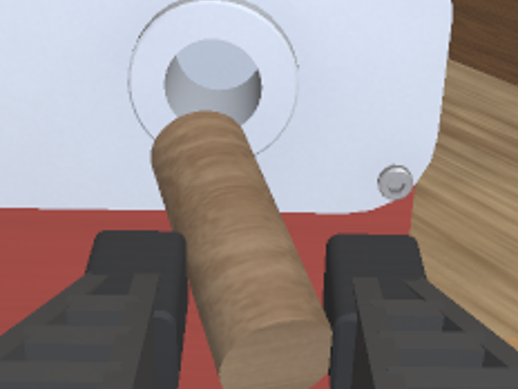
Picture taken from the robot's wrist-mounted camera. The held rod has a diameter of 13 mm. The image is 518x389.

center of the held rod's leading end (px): [199, 152]
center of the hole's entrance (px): [213, 87]
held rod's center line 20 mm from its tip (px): [237, 253]
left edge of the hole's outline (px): [164, 79]
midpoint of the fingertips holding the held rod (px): [256, 271]
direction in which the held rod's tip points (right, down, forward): [-0.27, -0.69, 0.67]
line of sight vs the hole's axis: 20°
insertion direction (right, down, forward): [0.00, -0.52, 0.85]
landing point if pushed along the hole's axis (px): [202, 129]

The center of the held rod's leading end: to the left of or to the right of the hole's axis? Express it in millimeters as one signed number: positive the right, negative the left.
-0.6

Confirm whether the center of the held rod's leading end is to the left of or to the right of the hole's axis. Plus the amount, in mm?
0.6 mm left

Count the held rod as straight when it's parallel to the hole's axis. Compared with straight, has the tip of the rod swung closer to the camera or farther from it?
closer

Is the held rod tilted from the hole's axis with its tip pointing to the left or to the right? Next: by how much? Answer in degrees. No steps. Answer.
18° left

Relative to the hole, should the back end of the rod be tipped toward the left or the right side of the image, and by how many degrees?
Toward the left side, 18 degrees

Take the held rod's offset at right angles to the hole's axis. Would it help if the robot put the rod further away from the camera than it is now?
No

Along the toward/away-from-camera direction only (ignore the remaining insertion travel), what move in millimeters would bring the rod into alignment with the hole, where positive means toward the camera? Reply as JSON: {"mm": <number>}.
{"mm": 6.2}
